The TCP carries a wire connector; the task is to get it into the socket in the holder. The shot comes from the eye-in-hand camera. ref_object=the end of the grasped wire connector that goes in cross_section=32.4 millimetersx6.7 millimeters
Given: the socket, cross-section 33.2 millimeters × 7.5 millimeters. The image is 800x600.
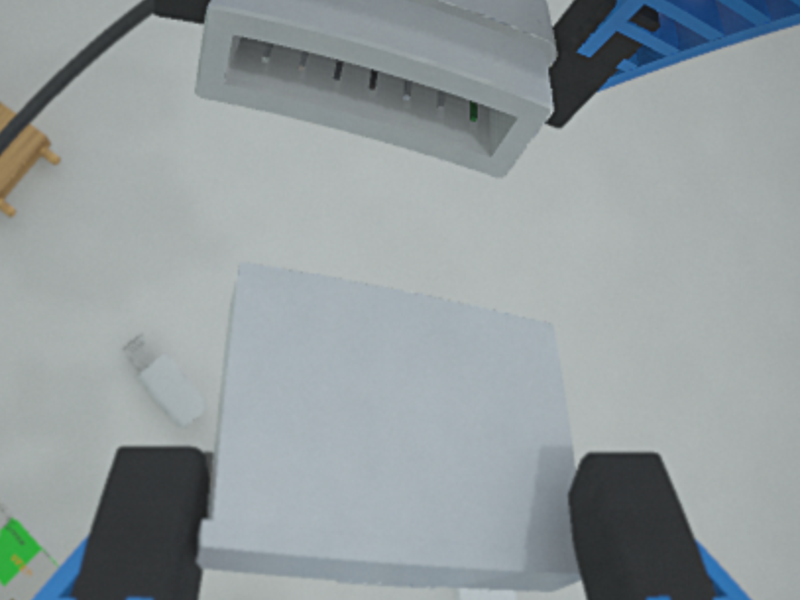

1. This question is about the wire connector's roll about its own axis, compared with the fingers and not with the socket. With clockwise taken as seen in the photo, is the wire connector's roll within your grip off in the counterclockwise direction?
No
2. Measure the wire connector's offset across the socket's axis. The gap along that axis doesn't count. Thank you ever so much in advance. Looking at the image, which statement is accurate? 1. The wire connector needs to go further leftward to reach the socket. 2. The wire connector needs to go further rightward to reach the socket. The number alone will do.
1
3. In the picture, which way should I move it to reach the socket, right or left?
left
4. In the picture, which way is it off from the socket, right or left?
right
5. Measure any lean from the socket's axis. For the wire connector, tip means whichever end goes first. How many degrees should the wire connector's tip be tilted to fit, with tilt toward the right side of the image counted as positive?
5°
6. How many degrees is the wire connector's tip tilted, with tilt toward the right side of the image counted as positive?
-5°
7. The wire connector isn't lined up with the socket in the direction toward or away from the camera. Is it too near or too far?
Too far
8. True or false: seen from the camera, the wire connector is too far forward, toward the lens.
False
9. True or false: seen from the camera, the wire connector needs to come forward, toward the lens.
True
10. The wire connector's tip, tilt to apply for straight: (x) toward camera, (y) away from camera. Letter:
x
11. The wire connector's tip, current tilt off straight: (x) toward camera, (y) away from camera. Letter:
y
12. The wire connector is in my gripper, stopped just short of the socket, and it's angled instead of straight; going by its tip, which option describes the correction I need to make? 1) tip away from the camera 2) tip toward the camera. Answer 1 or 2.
2
